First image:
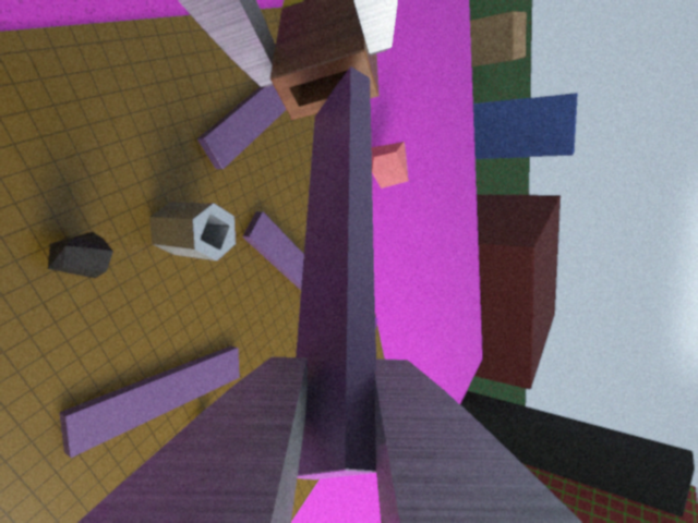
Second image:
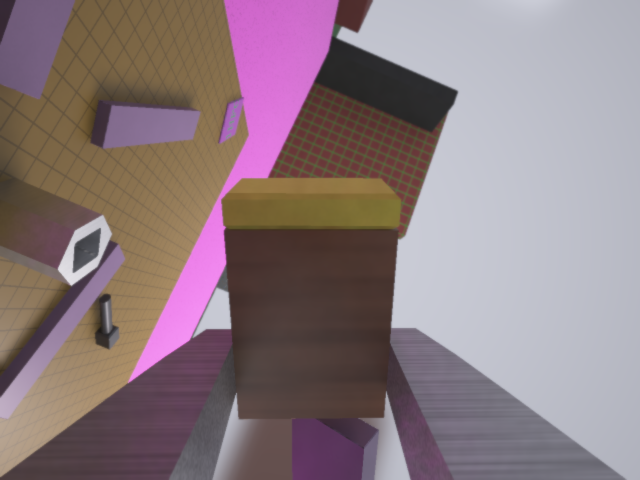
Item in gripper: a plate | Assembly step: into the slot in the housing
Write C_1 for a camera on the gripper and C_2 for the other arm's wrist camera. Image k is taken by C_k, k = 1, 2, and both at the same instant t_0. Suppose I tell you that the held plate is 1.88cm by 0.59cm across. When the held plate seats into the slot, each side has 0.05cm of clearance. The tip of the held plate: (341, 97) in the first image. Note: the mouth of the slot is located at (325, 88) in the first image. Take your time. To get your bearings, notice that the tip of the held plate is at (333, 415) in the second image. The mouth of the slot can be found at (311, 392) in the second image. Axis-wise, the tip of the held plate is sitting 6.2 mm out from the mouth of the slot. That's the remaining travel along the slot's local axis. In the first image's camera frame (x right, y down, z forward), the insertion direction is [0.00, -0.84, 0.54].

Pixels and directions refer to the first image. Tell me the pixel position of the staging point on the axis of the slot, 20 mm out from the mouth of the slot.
(322, 136)
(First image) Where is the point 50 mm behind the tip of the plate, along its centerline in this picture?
(336, 251)
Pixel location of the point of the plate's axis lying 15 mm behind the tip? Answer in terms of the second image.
(331, 466)
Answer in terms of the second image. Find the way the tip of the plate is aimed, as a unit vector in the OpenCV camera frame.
[0.02, -0.94, -0.35]
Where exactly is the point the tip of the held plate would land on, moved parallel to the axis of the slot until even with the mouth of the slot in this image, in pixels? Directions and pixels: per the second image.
(334, 392)
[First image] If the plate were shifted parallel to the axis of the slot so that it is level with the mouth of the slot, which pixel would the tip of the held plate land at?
(341, 83)
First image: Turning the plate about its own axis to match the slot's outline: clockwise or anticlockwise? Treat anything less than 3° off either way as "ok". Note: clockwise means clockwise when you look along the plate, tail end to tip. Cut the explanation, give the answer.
Clockwise
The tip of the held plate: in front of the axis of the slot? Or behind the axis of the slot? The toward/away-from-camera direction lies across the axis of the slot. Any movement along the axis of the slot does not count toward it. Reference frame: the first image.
In front
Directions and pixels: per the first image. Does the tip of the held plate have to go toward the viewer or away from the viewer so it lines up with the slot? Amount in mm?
Away, 2 mm
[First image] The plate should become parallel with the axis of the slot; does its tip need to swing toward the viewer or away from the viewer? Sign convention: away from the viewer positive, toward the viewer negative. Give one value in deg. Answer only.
1
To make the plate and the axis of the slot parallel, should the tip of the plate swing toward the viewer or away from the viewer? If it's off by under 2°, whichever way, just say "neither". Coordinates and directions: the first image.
neither
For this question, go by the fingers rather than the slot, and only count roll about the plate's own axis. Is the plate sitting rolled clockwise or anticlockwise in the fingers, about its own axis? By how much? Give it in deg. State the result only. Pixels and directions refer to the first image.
Clockwise, 32°
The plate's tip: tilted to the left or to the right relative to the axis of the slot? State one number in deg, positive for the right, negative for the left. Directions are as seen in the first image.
0
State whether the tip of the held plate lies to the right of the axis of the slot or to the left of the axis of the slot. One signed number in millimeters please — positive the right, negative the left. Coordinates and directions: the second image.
5
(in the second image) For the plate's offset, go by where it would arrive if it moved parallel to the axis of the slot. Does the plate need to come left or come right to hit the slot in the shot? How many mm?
Left, 5 mm
